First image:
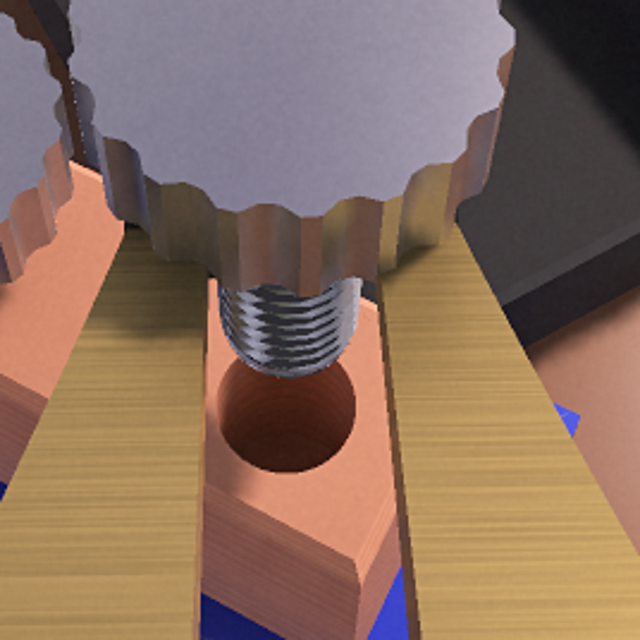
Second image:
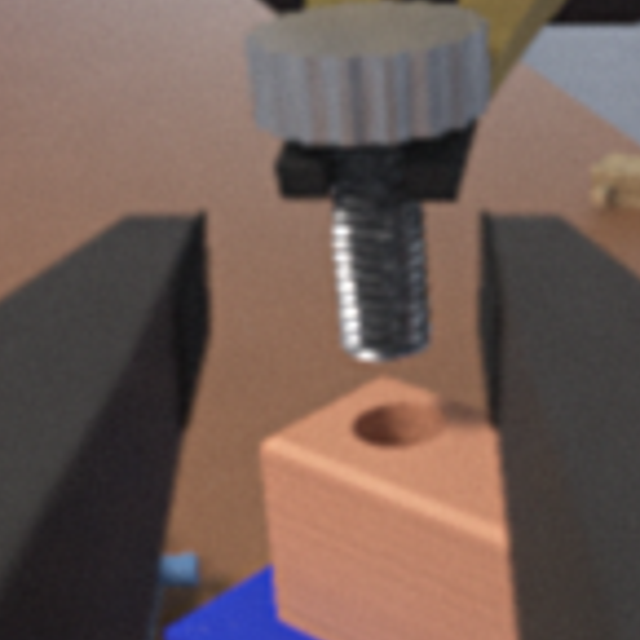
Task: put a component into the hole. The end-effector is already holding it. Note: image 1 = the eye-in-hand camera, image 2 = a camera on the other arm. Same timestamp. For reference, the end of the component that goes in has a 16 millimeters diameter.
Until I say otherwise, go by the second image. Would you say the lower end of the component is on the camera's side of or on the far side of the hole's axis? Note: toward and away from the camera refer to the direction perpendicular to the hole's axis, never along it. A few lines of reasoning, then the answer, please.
The second image: leading end at (387, 344), hole at (399, 424)
The first image: leading end at (288, 316), hole at (286, 404)
Let g be the gap along the axis, d the offset away from the second image's camera, and s the offset to the right in the second image
s ≈ -1.2 mm
In the second image it looks 13.9 mm out along the axis: 0.88 g + 0.47 d = 13.9
In the first image it looks 9.7 mm out along the axis: 0.4 g - 0.88 d - 0.25 s = 9.7
Solving: g = 17.3 mm, d = -2.8 mm
Final answer: Camera's side
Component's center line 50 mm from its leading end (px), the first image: (289, 56)
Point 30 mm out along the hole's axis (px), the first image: (286, 287)
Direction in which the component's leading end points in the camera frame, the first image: [0.01, 0.63, 0.78]
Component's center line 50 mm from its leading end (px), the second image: (367, 59)
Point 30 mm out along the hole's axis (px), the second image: (388, 268)
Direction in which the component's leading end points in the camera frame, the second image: [0.06, 0.92, 0.39]
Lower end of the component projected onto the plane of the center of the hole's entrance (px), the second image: (393, 432)
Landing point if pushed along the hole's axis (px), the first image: (288, 380)
